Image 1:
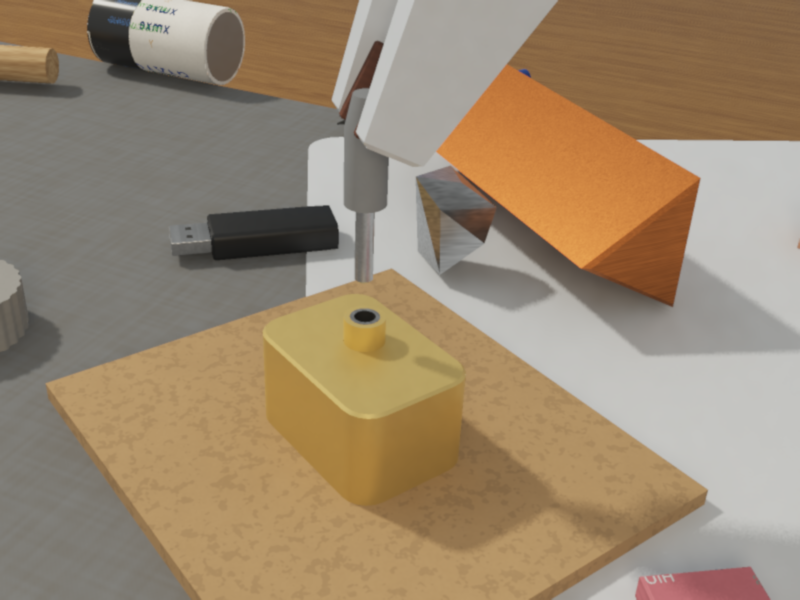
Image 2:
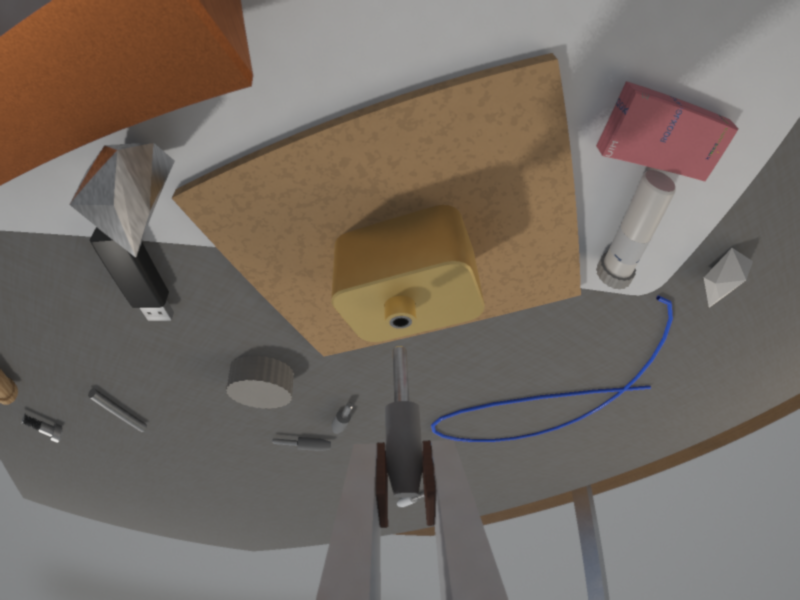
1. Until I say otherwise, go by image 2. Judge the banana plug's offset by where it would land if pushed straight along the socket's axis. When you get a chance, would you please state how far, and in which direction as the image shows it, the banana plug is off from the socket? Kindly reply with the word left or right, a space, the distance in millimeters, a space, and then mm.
left 0.8 mm

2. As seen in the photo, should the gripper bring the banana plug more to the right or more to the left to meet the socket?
It should bring it more to the right.
